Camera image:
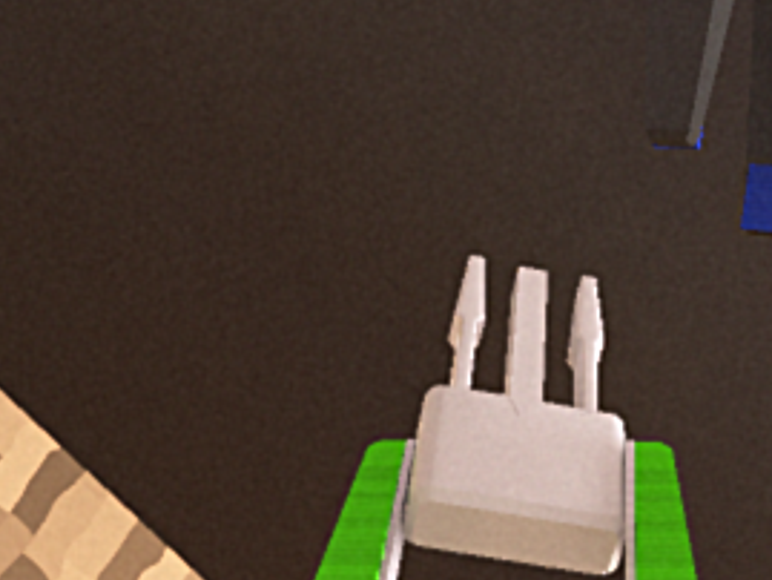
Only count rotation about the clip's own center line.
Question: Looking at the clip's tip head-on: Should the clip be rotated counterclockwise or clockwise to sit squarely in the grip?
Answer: Clockwise
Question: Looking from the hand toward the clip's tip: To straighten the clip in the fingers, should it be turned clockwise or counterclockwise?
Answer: Counterclockwise
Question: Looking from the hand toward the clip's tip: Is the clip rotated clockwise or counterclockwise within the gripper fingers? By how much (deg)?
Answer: Clockwise, 12.9°
